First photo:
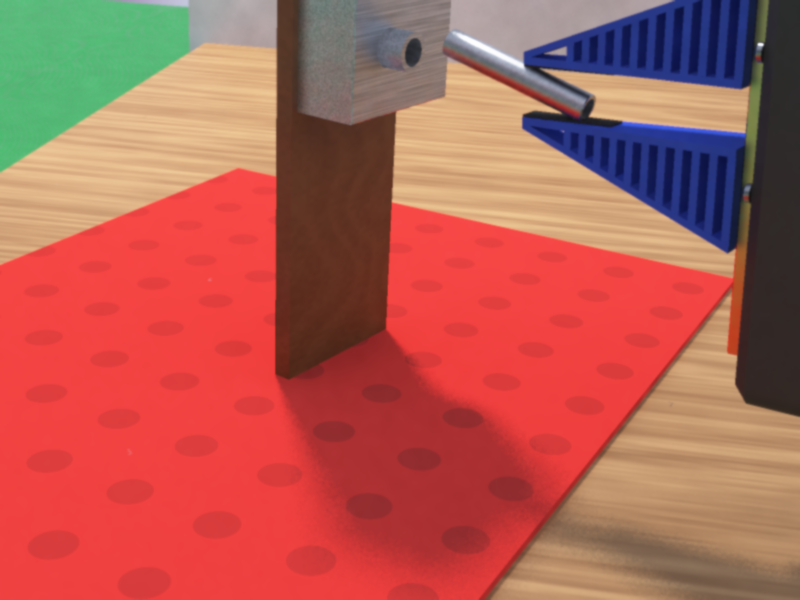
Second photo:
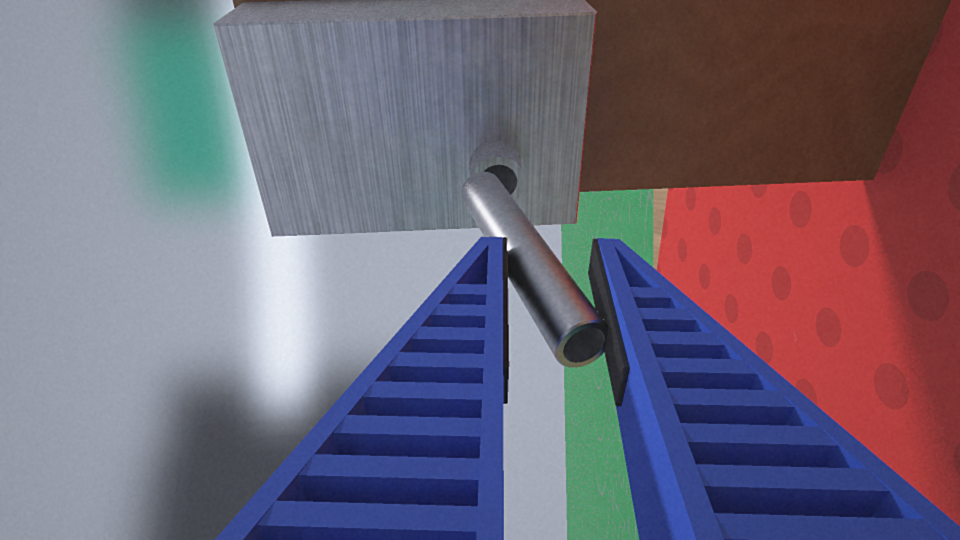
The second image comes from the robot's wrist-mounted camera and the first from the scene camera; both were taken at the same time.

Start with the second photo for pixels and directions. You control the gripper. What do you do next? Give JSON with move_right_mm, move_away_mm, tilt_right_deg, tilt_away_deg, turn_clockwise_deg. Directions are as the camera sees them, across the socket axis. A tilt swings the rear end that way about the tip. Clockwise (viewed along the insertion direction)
{"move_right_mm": 3.7, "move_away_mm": 4.1, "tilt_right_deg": -14, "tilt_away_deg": -1, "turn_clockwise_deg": 0}

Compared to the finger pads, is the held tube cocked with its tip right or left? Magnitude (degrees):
left, 18.6 deg
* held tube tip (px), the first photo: (451, 42)
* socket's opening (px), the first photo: (413, 52)
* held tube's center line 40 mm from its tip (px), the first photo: (566, 98)
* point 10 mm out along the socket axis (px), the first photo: (441, 58)
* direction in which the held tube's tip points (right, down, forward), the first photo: [-0.78, -0.48, 0.41]
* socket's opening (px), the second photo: (498, 182)
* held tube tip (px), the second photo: (481, 190)
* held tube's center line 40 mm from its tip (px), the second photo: (563, 313)
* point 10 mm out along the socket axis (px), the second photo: (502, 205)
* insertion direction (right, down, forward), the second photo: [-0.05, -0.58, 0.81]
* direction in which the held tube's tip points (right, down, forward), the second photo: [-0.29, -0.55, 0.79]
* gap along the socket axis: 10 mm
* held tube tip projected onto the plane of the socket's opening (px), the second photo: (478, 167)
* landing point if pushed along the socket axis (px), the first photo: (421, 36)

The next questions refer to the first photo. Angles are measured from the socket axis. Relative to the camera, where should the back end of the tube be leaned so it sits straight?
Toward the camera

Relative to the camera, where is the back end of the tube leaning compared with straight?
Away from the camera
